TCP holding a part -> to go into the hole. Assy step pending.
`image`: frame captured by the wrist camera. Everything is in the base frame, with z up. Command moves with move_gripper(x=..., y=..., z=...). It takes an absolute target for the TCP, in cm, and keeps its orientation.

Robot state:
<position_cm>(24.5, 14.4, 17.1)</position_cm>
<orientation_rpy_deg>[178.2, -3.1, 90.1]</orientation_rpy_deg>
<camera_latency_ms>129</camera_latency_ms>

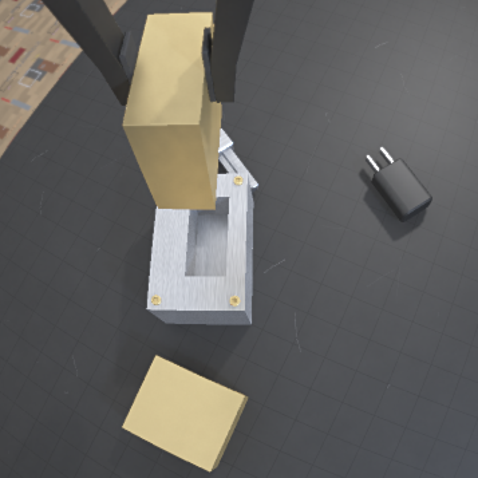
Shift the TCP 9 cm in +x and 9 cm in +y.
move_gripper(x=33.5, y=23.4, z=17.1)

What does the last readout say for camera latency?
129 ms
